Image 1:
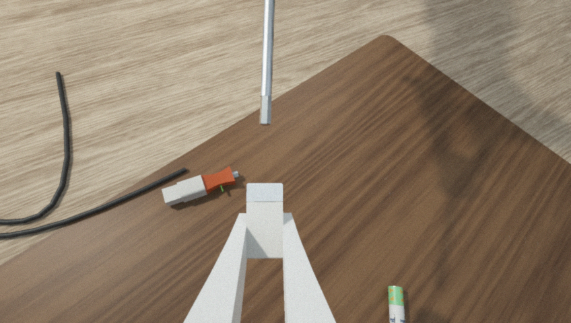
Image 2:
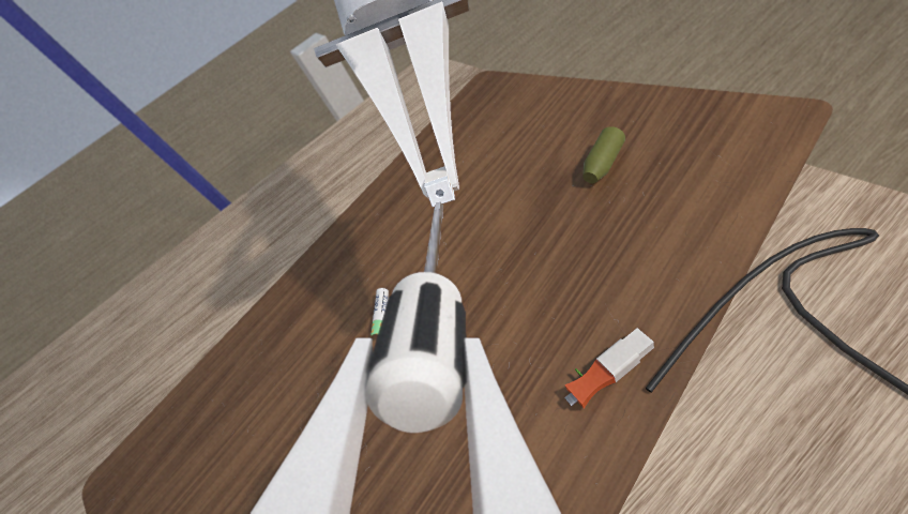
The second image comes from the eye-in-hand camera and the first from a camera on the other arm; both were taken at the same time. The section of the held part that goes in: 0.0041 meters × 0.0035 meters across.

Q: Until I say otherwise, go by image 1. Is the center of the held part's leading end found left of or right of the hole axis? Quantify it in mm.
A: 0.2 mm left

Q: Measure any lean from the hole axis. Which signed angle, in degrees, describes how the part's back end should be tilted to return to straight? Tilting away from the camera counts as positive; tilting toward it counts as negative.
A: +3°

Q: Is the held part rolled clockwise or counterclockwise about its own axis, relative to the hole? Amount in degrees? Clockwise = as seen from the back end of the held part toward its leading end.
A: Unclear from this view: probably between 32° clockwise and 0°. A closer look or another angle would help.

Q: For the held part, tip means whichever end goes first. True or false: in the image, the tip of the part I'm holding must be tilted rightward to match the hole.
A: True

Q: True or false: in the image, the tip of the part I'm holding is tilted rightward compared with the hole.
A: False
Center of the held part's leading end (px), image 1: (265, 124)
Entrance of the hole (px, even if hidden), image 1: (265, 183)
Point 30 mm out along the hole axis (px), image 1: (265, 101)
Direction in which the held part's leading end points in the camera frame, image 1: [-0.03, 1.00, -0.07]
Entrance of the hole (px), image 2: (439, 193)
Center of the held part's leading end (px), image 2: (439, 205)
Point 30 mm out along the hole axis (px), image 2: (440, 216)
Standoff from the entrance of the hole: 20.8 mm
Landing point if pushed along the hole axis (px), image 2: (438, 190)
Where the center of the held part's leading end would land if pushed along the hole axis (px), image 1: (264, 183)
